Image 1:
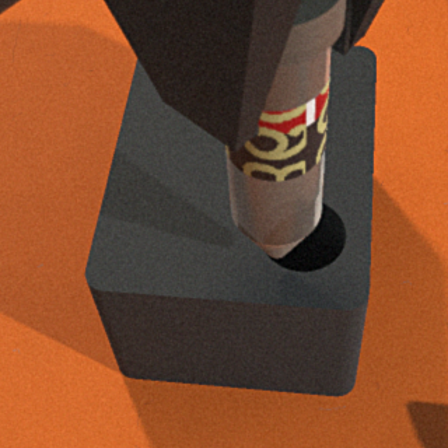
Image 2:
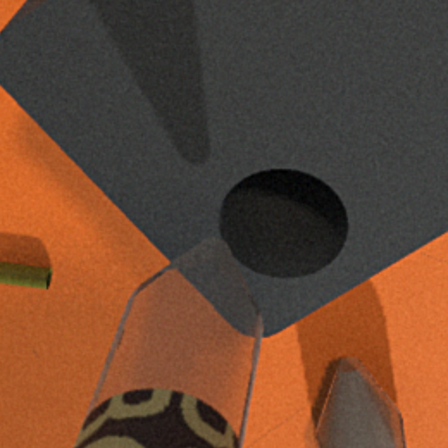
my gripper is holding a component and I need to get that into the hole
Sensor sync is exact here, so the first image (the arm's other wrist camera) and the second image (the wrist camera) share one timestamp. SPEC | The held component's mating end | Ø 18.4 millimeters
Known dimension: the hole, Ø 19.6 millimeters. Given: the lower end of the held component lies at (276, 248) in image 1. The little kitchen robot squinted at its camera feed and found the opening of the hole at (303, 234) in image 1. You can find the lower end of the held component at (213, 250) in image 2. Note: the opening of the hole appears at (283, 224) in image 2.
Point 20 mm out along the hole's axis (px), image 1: (304, 183)
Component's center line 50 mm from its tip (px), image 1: (274, 98)
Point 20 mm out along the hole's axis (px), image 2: (268, 310)
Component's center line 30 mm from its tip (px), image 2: (173, 399)
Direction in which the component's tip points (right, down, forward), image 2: [0.00, -0.38, 0.92]
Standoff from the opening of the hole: 6.0 mm
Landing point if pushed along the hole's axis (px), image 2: (220, 226)
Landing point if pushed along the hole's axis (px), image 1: (277, 263)
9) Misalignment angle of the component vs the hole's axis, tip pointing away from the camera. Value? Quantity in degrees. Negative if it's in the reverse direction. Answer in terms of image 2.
0
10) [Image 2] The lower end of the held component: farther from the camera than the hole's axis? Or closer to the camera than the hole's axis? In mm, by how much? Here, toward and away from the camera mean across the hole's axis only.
Farther, 2.6 mm
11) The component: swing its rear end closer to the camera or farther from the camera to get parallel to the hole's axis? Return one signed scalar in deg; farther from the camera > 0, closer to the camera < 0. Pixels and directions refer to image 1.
0
